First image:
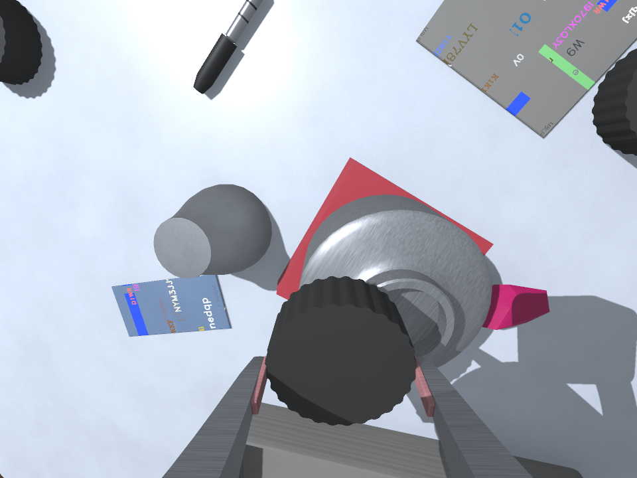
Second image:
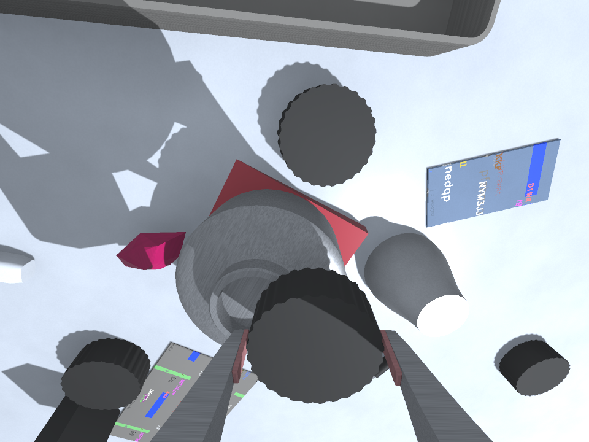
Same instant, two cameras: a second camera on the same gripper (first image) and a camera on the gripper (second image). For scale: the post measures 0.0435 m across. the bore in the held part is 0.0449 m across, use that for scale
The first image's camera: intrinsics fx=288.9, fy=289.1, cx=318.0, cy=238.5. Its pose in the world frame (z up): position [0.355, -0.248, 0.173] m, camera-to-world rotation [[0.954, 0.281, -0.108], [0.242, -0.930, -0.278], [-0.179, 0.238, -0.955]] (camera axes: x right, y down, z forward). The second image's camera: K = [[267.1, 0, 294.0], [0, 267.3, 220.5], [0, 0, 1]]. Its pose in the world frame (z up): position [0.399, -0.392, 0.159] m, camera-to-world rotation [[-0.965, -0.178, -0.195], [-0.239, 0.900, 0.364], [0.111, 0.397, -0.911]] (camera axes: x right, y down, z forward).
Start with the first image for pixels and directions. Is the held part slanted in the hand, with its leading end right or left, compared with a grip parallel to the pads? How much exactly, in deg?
0 degrees

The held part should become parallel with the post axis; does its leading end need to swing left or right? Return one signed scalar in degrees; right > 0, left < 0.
0

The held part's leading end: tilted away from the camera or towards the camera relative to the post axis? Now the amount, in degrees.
0 degrees
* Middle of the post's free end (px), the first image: [402, 326]
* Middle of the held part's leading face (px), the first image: [338, 333]
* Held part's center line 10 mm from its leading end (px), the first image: [339, 350]
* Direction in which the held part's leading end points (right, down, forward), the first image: [0.03, -0.32, 0.95]
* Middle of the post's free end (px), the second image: [254, 310]
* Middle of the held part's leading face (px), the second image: [312, 318]
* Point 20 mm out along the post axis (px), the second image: [245, 343]
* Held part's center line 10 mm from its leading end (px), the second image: [313, 335]
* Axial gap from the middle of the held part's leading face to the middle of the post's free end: 5.0 mm
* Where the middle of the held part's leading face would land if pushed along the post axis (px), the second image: [312, 311]
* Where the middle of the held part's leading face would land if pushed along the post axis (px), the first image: [338, 325]

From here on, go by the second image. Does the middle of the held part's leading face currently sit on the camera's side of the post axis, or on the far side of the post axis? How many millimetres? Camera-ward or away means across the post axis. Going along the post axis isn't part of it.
3.1 mm to the camera's side

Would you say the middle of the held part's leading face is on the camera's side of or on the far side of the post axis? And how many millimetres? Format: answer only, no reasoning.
3.1 mm to the camera's side
